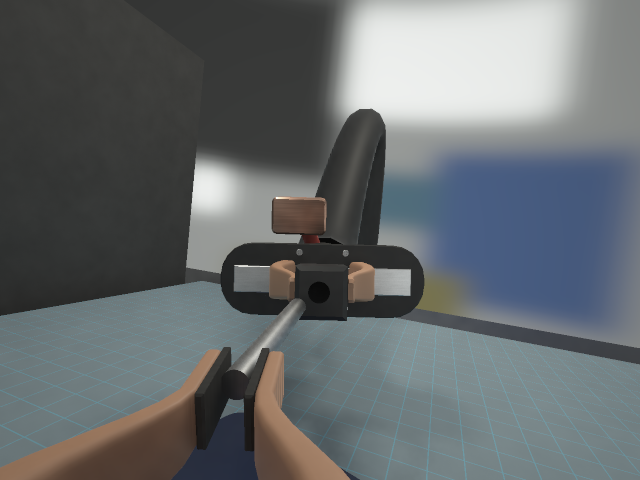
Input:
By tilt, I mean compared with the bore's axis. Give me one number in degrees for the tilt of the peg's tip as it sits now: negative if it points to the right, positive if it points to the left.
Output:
-7°

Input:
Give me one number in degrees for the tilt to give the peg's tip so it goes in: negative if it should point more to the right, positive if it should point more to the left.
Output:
+7°

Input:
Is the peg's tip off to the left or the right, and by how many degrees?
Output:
The right, 7°

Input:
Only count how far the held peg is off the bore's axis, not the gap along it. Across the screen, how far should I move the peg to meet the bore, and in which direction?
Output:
9.3 mm to the right

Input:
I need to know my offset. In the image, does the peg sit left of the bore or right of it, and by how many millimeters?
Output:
Left of it, 9.3 mm

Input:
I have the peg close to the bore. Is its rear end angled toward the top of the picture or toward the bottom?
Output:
Bottom

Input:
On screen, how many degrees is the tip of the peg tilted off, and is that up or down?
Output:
6°, up

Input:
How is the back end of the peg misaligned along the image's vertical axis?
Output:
Tilted down

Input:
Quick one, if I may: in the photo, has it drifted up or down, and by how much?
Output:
Down, 5.7 mm
